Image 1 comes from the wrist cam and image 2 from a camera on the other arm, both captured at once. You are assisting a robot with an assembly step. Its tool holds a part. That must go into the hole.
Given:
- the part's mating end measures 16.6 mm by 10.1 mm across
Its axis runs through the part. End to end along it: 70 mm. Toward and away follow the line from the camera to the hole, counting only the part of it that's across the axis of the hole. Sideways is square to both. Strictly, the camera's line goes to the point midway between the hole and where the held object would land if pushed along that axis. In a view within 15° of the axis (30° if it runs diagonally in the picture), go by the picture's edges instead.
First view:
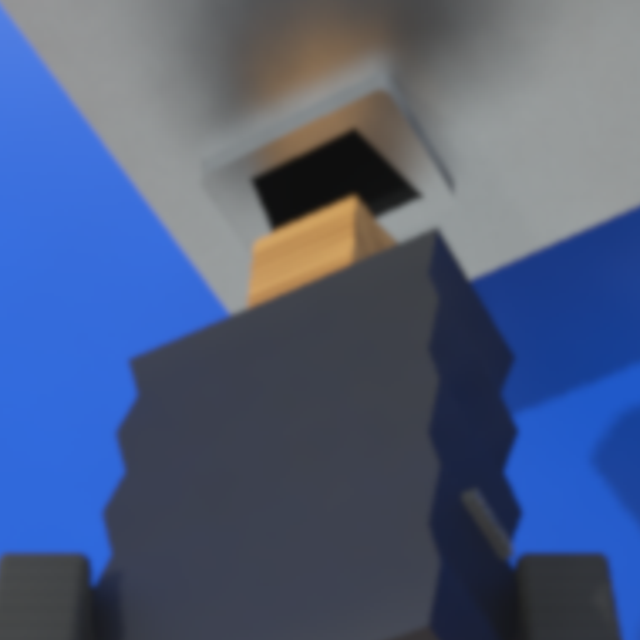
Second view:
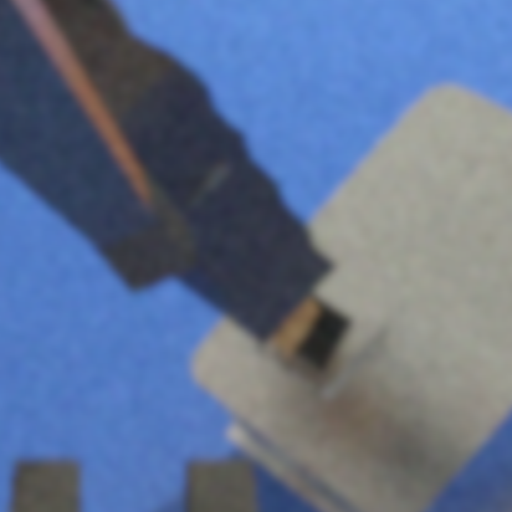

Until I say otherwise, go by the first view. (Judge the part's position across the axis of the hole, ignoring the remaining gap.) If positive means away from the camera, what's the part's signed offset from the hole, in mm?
+3 mm
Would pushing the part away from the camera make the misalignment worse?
Yes
